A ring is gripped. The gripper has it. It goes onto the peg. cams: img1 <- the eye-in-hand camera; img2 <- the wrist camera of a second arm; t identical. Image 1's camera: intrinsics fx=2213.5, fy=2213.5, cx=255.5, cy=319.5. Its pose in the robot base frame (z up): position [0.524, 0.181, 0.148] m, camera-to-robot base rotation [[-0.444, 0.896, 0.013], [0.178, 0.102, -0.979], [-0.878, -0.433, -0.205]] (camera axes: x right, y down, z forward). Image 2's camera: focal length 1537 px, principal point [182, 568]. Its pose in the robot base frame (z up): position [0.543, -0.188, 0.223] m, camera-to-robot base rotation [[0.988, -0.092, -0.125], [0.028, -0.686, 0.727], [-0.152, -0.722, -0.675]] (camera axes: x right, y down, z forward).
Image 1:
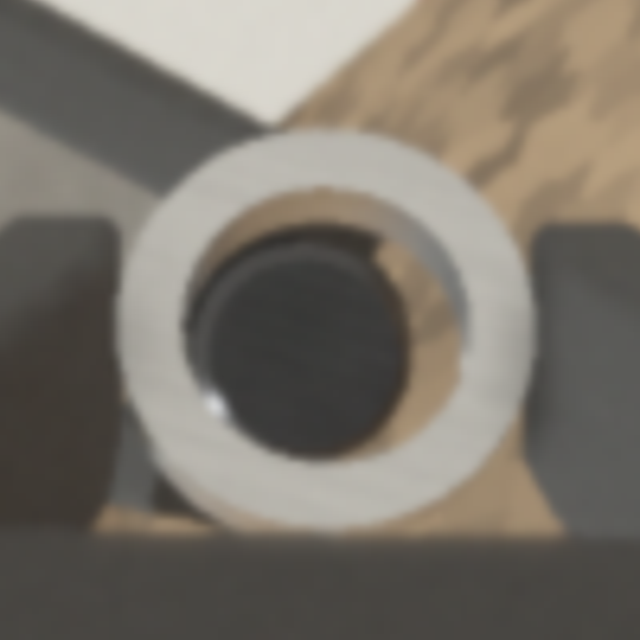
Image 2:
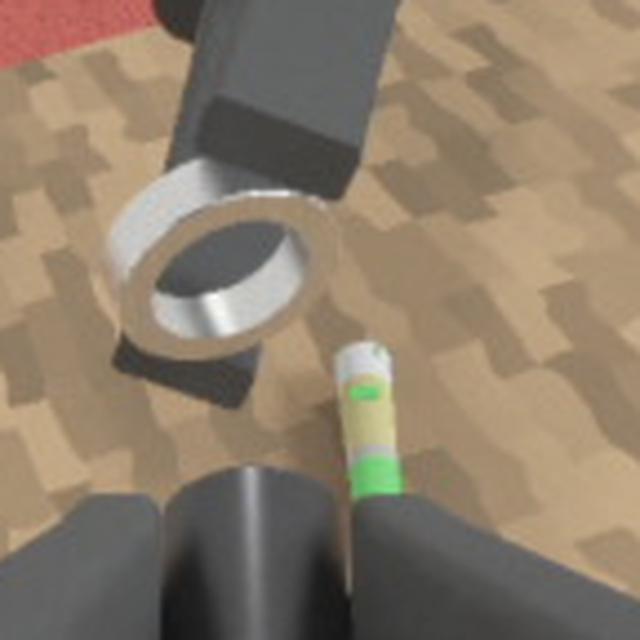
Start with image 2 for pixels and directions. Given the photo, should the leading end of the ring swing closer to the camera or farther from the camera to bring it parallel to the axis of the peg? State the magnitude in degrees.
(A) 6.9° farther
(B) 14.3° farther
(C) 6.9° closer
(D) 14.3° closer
C

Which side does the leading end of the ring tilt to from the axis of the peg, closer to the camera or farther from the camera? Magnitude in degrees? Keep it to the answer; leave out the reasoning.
6.9° farther

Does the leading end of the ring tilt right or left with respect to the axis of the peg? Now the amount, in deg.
17.9° right

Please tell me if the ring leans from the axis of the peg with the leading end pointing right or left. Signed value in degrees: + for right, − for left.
+17.9

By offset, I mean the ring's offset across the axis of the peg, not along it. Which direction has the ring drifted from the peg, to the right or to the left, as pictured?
It has drifted to the left.

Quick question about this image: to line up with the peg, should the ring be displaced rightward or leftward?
It should be displaced rightward.
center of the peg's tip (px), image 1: [303, 355]
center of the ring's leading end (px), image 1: [322, 352]
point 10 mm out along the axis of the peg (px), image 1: [306, 359]
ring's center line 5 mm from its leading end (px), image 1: [324, 334]
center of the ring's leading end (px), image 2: [231, 281]
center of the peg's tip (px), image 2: [251, 515]
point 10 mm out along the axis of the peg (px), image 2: [249, 454]
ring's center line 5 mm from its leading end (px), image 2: [219, 256]
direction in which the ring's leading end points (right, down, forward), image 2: [0.31, 0.82, -0.48]
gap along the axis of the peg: 41.8 mm
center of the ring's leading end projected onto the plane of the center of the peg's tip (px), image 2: [237, 513]
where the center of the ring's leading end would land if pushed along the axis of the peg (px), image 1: [304, 337]

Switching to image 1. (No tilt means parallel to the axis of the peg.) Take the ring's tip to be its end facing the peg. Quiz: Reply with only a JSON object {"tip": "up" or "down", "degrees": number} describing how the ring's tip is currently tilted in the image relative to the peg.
{"tip": "down", "degrees": 19.1}

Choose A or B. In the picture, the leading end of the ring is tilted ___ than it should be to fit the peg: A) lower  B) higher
A
